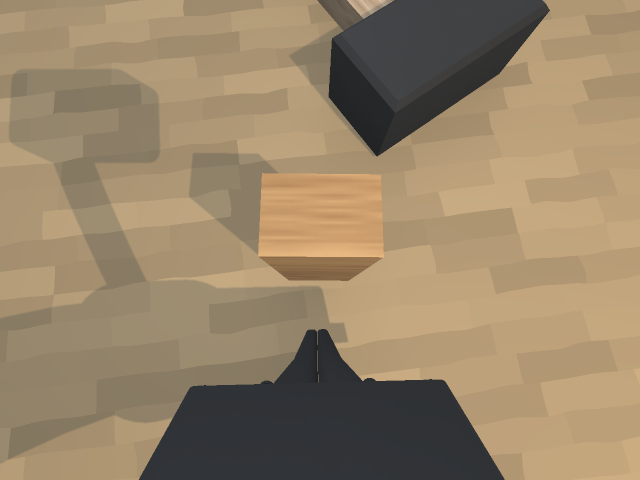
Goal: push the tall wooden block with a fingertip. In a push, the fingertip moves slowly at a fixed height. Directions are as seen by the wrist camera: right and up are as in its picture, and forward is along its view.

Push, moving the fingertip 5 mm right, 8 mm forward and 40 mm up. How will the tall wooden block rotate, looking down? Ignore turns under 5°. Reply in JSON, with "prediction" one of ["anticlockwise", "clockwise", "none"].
{"prediction": "anticlockwise"}
